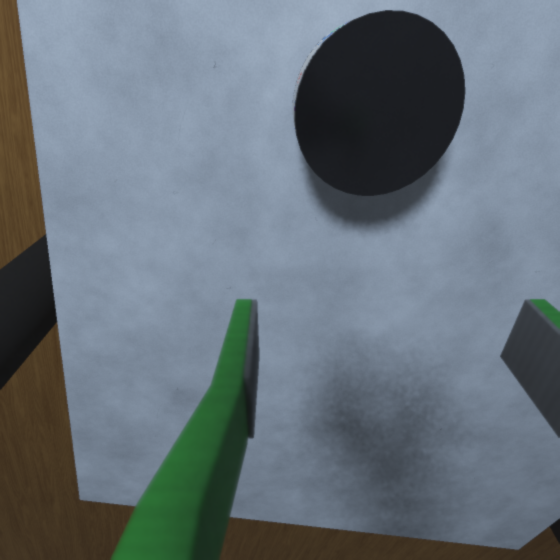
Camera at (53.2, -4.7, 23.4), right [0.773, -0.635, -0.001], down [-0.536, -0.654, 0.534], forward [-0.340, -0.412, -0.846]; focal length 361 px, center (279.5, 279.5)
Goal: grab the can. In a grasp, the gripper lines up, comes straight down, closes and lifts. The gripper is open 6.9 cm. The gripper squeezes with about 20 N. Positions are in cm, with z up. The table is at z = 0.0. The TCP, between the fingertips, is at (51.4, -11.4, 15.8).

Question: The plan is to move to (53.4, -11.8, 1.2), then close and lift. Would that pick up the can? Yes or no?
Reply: No
